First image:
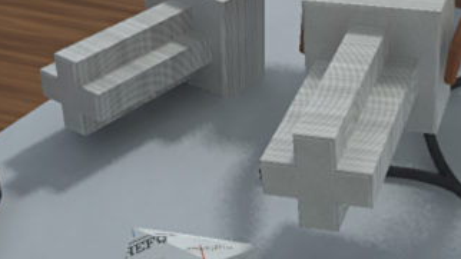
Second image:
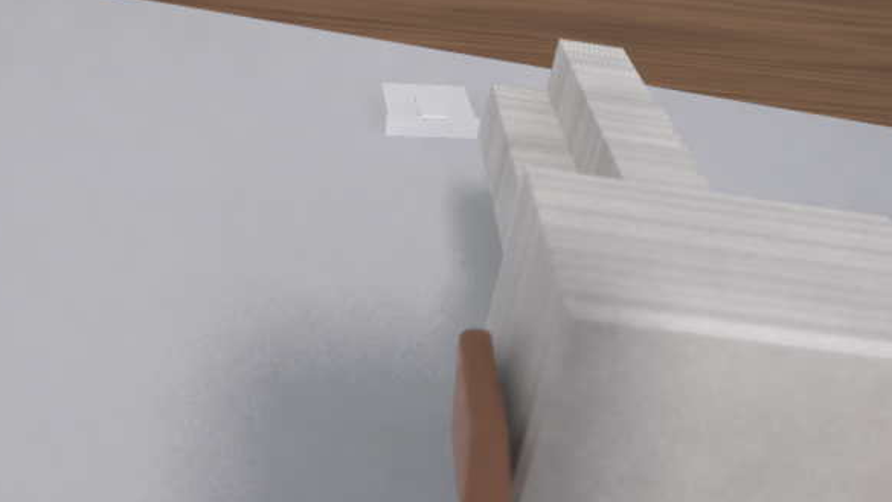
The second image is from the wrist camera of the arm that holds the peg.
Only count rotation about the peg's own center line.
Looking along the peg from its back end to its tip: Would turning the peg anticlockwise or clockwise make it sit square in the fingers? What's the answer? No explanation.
anticlockwise
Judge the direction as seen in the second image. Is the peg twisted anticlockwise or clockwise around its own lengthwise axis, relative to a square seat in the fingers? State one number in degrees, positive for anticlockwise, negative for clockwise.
-7
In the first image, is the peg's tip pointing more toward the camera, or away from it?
toward
